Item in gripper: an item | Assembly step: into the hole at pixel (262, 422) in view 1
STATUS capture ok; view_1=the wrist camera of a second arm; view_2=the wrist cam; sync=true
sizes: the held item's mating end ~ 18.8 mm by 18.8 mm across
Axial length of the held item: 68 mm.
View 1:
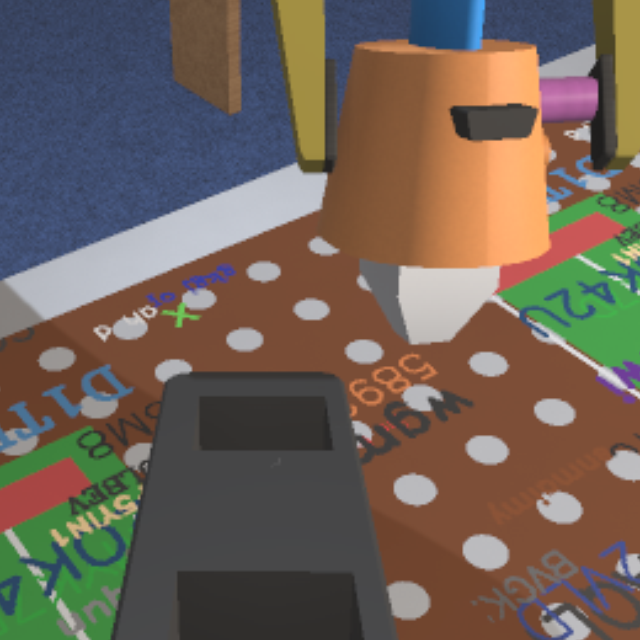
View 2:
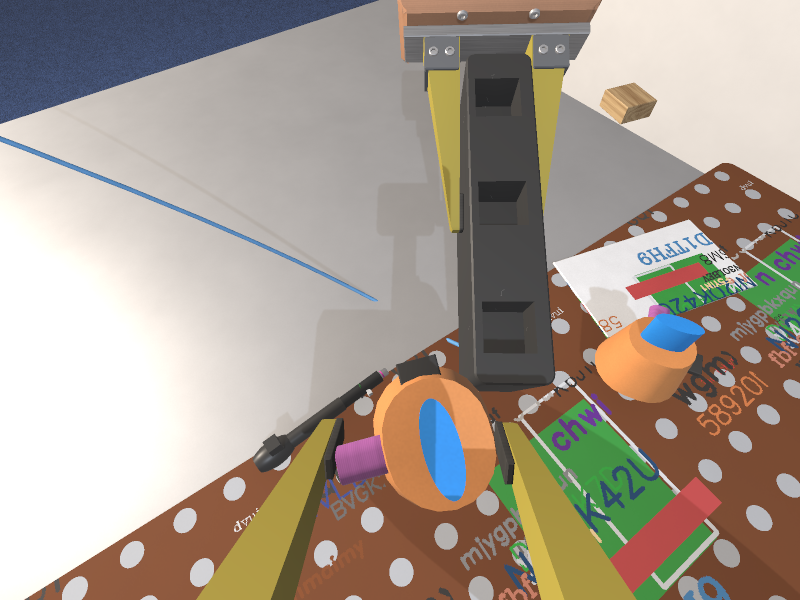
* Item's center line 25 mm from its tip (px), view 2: (434, 435)
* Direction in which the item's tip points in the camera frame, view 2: [0.04, 0.26, 0.96]
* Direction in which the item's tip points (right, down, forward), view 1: [0.02, 0.90, 0.43]
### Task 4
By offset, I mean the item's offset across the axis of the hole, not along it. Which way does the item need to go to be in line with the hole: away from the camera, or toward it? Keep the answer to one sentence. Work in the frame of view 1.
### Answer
It needs to go toward the camera.
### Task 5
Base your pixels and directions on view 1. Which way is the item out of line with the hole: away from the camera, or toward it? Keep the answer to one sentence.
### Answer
It is out of line away from the camera.
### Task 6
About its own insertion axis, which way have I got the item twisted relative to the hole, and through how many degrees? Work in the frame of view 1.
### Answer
Counterclockwise, through 16 degrees.
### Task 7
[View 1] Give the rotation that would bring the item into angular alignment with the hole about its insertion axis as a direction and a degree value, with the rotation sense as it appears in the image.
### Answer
clockwise 16 deg
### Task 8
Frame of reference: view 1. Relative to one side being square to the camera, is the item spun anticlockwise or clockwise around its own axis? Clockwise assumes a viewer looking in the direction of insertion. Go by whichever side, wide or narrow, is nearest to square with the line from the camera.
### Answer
Anticlockwise
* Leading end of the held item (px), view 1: (421, 336)
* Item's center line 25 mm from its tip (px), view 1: (431, 201)
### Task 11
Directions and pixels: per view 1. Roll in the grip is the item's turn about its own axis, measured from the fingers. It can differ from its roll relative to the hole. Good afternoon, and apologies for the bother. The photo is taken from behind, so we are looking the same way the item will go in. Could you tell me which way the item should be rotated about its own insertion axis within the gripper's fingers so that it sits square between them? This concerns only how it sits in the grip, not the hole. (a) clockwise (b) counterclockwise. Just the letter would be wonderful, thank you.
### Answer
a
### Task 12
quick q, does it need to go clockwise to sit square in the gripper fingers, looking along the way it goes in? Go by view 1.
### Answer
yes
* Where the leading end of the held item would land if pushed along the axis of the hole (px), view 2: (432, 431)
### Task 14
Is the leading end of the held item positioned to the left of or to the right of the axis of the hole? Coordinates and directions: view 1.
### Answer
Right
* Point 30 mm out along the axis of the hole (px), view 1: (263, 228)
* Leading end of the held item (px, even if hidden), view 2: (432, 431)
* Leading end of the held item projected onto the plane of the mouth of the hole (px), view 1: (421, 336)
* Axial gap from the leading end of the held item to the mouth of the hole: 0.1 mm
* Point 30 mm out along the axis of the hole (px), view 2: (528, 309)
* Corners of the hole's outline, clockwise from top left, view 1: (198, 396), (324, 396), (333, 450), (192, 450)
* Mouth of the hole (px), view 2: (509, 326)
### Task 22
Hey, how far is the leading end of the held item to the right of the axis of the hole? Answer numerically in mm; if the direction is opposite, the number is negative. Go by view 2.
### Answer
-30.8
